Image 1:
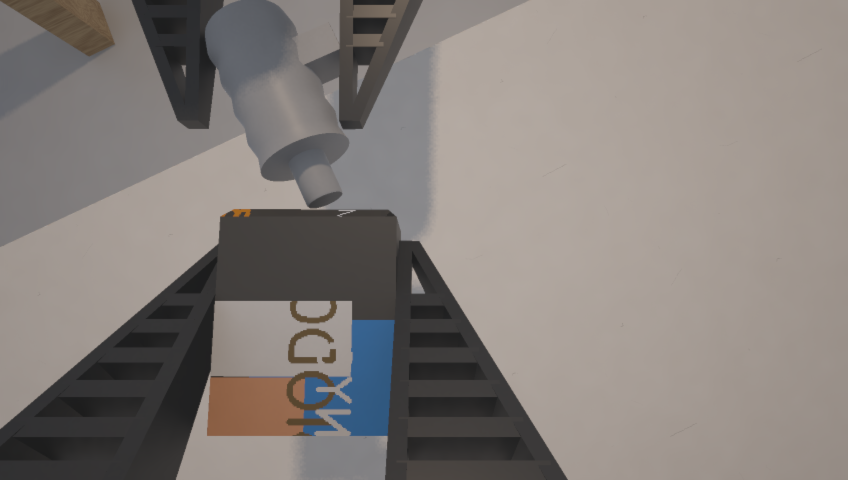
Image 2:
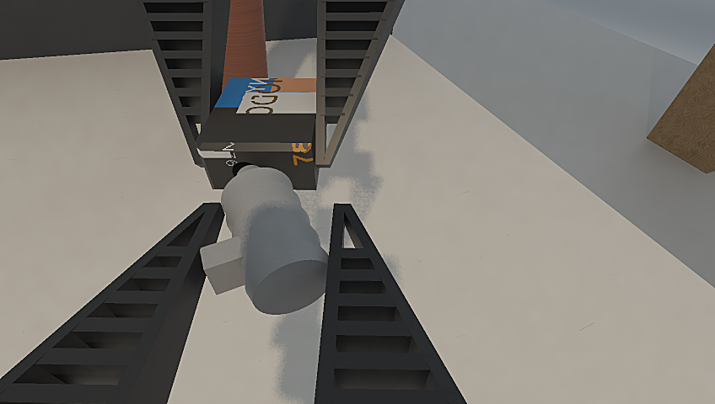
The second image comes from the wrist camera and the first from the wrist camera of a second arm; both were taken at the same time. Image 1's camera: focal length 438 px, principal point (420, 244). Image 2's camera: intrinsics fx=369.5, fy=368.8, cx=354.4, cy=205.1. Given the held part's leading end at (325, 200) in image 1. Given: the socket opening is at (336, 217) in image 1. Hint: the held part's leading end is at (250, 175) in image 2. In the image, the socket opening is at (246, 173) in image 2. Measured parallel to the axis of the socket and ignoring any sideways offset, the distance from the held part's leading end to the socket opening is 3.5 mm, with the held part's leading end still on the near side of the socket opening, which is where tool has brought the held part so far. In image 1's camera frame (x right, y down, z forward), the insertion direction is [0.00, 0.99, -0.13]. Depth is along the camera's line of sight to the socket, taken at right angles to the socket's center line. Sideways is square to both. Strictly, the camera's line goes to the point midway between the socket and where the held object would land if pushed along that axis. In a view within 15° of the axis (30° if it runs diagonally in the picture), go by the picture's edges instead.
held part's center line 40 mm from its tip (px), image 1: (257, 50)
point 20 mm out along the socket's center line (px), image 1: (339, 133)
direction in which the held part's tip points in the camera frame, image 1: [0.43, 0.90, -0.11]
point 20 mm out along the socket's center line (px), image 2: (230, 217)
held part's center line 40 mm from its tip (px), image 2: (287, 270)
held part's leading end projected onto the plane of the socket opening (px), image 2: (252, 168)
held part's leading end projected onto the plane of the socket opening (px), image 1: (325, 215)

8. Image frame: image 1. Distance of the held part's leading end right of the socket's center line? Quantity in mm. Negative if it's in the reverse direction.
-3

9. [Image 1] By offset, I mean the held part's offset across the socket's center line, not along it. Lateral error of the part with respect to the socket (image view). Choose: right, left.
Left

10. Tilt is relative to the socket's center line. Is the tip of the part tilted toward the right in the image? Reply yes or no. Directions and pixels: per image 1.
yes

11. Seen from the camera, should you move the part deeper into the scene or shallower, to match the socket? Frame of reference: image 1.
Deeper

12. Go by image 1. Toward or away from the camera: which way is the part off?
Toward the camera

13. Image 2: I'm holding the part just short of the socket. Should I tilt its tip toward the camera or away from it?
Toward the camera.

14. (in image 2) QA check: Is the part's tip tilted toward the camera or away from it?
The tip is tilted 12° away from the camera.
